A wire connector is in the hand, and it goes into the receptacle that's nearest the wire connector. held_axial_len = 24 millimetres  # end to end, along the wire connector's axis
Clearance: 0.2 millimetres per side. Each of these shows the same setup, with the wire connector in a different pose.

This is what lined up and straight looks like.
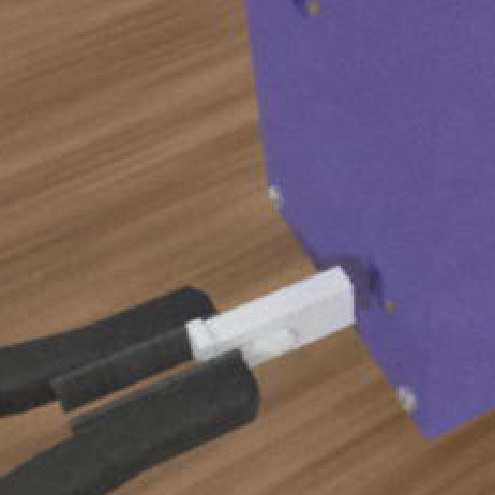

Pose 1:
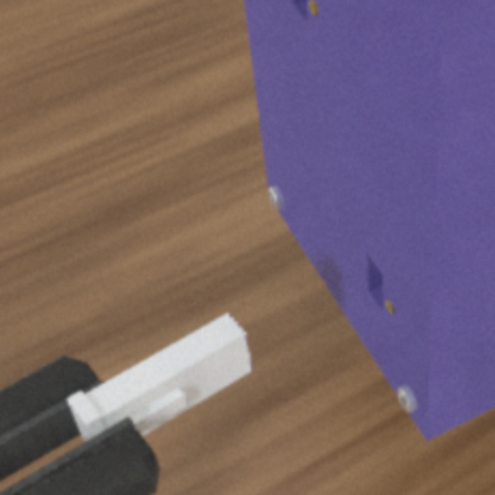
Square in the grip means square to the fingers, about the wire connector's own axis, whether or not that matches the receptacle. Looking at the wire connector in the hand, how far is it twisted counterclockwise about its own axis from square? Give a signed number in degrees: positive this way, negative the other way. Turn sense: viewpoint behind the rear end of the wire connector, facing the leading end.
0
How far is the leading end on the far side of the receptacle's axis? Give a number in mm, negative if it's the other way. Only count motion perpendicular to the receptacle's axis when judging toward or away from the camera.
-4

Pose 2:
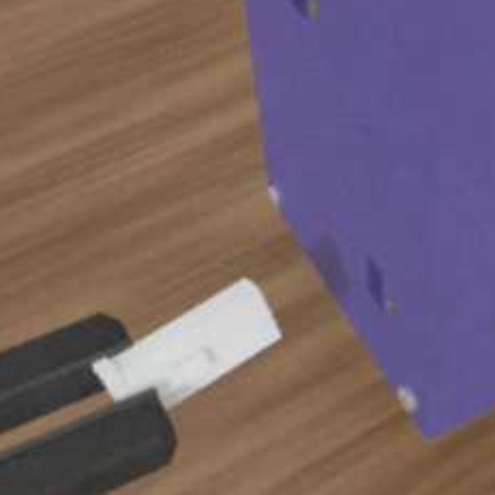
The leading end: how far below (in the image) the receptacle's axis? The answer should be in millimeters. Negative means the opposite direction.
-3
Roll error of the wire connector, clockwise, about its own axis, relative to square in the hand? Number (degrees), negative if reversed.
-23
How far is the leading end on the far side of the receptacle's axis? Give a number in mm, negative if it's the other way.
-4

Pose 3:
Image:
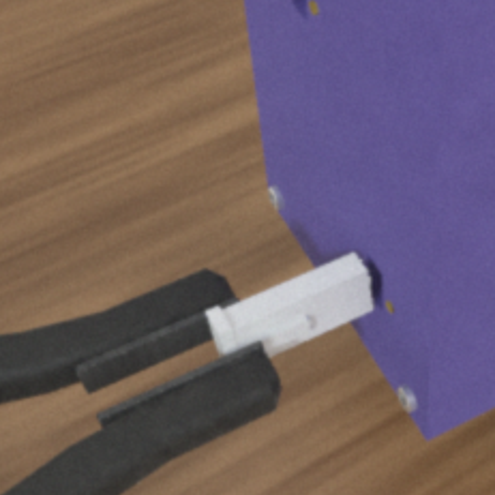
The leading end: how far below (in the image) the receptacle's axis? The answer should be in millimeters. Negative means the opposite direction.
-1
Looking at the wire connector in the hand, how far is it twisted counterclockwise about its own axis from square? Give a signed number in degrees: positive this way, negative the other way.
13
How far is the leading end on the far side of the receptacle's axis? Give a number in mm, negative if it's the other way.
2

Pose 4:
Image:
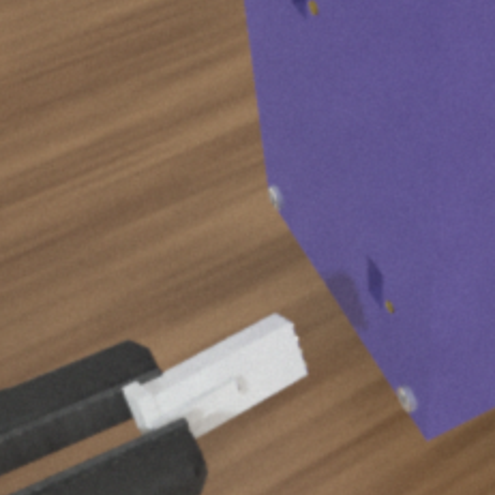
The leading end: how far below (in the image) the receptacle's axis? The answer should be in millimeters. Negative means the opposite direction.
3
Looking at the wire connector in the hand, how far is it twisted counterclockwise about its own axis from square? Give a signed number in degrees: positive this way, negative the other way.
27
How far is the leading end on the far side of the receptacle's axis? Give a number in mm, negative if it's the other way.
-3

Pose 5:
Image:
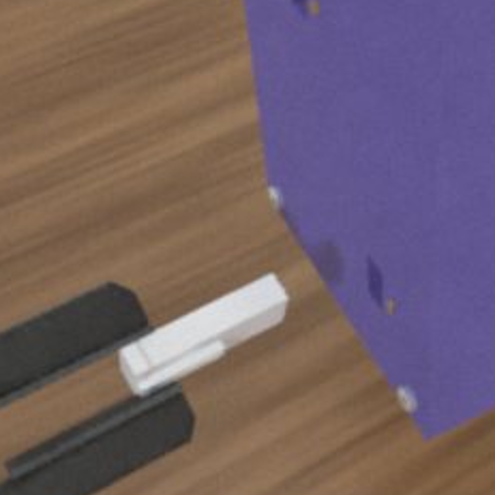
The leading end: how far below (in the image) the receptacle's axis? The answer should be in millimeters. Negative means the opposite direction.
-4
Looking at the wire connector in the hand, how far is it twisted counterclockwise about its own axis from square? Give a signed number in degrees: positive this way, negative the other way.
28
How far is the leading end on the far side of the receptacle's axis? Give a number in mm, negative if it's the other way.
1

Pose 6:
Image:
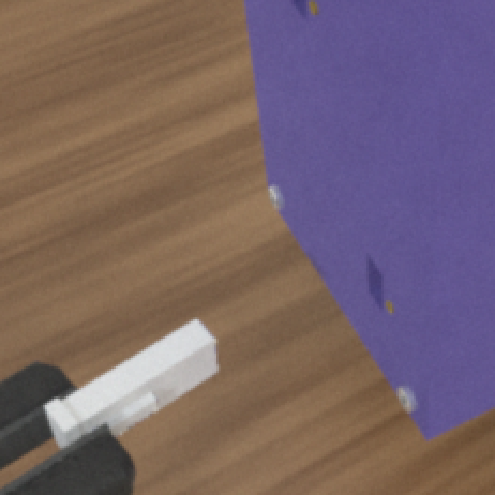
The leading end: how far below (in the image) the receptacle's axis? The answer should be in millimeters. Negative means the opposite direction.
-1
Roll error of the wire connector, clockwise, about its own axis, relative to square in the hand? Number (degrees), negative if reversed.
0
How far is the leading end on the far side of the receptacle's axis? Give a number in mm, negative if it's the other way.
4

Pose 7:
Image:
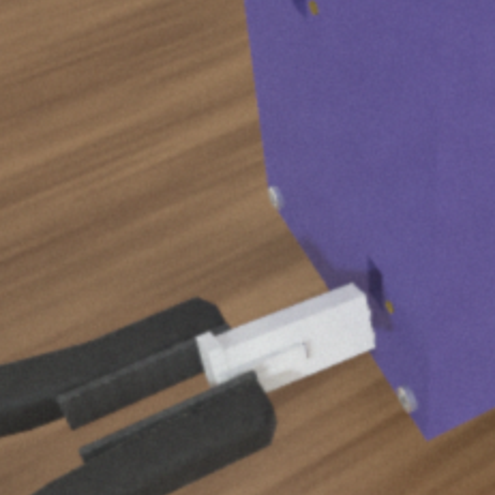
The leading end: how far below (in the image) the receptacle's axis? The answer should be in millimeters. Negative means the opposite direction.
4
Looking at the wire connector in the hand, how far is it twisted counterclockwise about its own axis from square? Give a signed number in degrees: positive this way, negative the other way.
24
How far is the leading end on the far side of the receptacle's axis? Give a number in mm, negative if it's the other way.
-5
